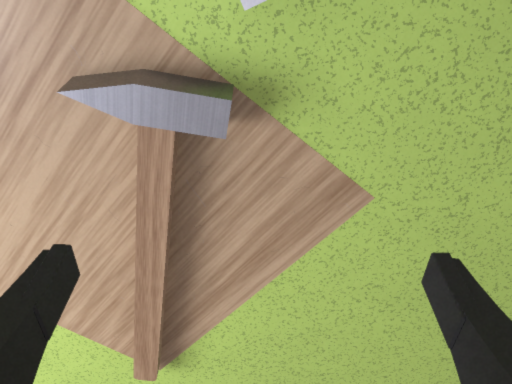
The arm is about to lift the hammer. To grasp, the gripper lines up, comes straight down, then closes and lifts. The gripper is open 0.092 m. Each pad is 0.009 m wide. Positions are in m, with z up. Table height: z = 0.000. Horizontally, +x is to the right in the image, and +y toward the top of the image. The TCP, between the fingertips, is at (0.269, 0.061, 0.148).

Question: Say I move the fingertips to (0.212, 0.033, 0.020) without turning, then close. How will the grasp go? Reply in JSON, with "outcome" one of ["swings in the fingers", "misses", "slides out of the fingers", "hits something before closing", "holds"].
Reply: {"outcome": "slides out of the fingers"}

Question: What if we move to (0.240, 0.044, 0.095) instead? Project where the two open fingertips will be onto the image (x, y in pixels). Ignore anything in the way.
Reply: (61, 194) and (298, 200)

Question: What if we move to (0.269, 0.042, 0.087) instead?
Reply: (141, 188) and (366, 194)

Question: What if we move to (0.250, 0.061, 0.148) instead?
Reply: (5, 259) and (354, 266)
